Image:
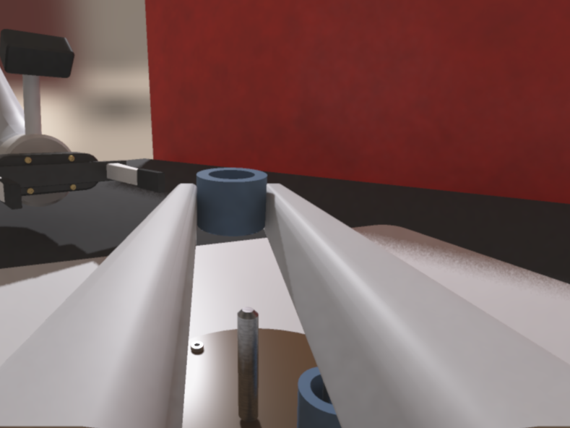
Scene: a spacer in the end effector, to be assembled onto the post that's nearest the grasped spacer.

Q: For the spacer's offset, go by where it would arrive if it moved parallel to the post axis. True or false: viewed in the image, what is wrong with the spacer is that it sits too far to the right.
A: False
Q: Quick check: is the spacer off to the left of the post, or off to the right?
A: It's off to the left.
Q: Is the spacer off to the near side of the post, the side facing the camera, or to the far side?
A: far
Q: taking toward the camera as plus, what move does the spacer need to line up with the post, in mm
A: +5.8 mm
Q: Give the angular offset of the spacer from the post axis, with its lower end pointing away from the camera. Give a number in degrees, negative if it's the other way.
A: 3
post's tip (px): (247, 309)
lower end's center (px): (230, 224)
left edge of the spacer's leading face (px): (197, 223)
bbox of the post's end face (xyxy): [242, 306, 253, 312]
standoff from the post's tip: 2.39 cm
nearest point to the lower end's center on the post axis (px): (247, 230)
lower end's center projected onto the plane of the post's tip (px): (231, 300)
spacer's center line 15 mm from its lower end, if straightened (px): (230, 173)
